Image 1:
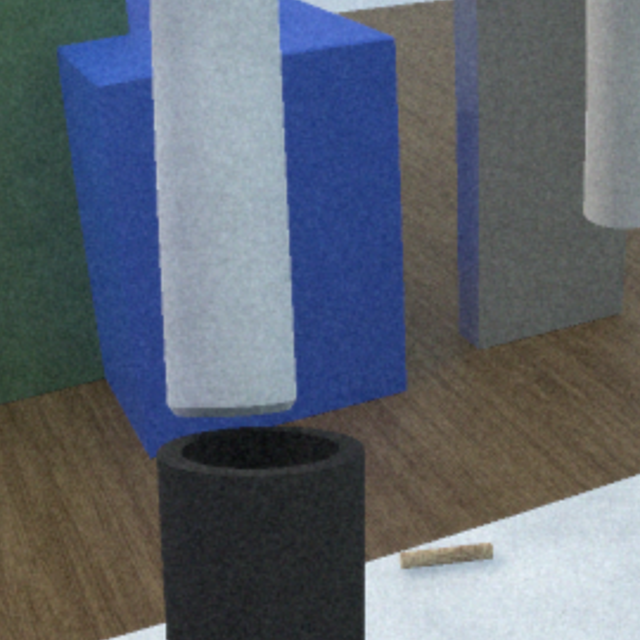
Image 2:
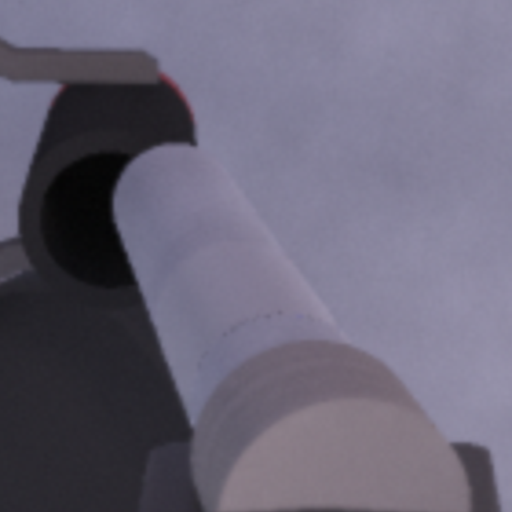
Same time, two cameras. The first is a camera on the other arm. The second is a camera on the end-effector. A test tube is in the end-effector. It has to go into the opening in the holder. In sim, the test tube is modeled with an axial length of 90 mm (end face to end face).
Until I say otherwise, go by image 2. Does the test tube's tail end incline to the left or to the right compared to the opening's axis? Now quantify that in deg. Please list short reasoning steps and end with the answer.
Leading end at (173,202)
50 mm back along its center line: (244,335)
If it were straight, that would be at (177,349)
The difference has a component of 67.4 px to the right
At about 12.04 px/mm, that's 67.4 / 12.04 = 5.6 mm
Its tail end leans asin(5.6 / 50) = 6° that way, so its leading end points to the left
=> right, 6 degrees
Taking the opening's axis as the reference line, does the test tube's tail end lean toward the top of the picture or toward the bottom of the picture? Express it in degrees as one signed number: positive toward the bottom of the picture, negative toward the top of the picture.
-1
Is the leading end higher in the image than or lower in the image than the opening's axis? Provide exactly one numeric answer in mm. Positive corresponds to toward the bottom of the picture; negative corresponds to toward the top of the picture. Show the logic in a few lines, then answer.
Leading end at (173,202), opening at (110,220)
Gap along the axis ≈ 2.5 mm
Pushed straight in, it lands at (173,197)
Its miss has a component of 22.4 px toward the top of the picture
Scale that way ≈ 8.72 px/mm
Offset = 22.4 / 8.72 = 2.6 mm
=> -2.6
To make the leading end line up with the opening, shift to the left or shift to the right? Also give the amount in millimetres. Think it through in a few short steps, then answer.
Leading end at (173,202), opening at (110,220)
Gap along the axis ≈ 2.5 mm
Pushed straight in, it lands at (173,197)
Its miss has a component of 64.4 px to the right
Scale that way ≈ 8.99 px/mm
Offset = 64.4 / 8.99 = 7.2 mm
=> left, 7.2 mm
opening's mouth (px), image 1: (260,448)
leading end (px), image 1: (232,410)
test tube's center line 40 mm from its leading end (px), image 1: (215,32)
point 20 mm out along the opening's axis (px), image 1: (255,247)
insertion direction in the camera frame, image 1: [0.02, 0.98, 0.20]
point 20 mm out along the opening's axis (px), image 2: (104,271)
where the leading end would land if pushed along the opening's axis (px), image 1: (233,433)
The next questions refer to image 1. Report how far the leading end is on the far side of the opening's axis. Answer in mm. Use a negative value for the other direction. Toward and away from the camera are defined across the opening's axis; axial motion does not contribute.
7.1
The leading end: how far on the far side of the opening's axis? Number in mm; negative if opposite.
7.1
